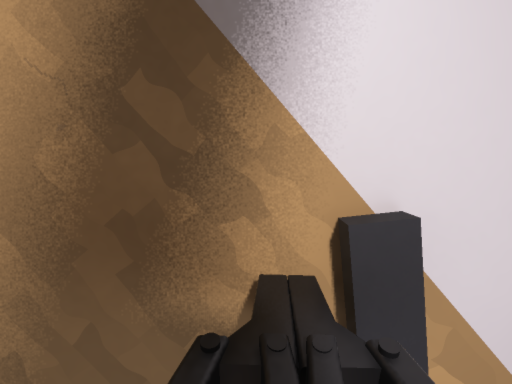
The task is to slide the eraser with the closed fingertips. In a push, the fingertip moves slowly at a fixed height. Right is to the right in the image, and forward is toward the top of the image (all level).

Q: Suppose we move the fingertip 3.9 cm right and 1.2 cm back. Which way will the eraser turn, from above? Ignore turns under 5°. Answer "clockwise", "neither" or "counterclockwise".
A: counterclockwise

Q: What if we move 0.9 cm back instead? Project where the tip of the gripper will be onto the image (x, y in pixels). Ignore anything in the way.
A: [285, 323]

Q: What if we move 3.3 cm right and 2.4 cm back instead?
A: [381, 365]
